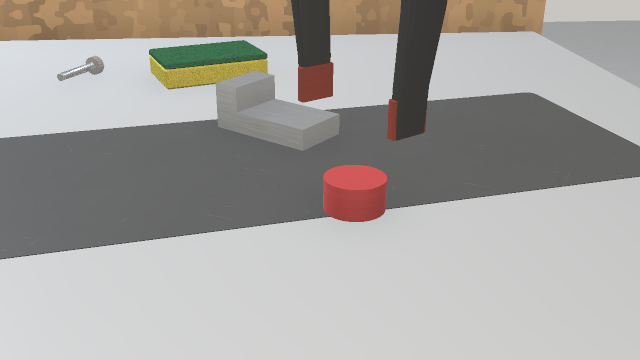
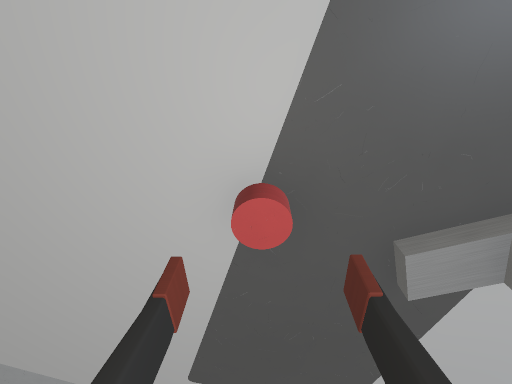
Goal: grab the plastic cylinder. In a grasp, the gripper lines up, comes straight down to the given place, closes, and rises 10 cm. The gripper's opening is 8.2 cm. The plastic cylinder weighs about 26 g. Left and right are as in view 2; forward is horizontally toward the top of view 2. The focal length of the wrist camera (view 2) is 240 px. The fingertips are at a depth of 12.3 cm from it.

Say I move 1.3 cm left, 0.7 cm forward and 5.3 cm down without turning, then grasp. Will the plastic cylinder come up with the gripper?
Yes.

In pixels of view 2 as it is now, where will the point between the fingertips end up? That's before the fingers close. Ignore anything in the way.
(245, 208)

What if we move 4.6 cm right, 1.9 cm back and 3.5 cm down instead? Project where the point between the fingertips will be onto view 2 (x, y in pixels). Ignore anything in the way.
(332, 256)

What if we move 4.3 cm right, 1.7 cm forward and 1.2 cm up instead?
(364, 268)

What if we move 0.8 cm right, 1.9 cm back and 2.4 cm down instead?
(277, 267)

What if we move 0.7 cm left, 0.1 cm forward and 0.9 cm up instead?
(250, 286)
